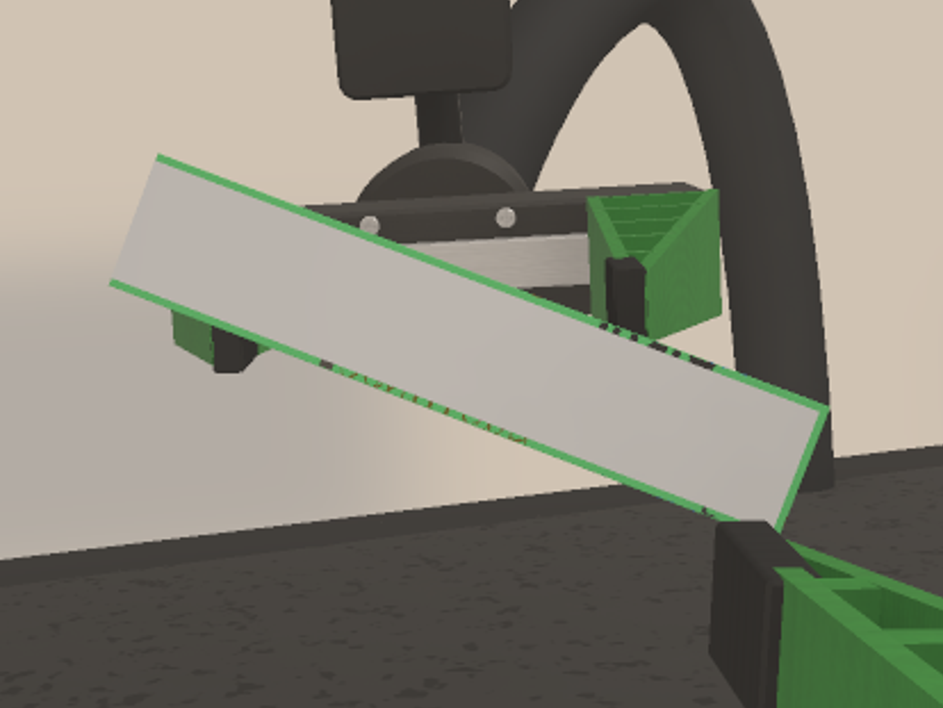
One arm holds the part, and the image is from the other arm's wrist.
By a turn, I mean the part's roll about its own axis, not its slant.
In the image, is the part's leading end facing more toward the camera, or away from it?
toward

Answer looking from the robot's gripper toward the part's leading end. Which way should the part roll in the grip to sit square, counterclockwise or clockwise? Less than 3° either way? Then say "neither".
clockwise
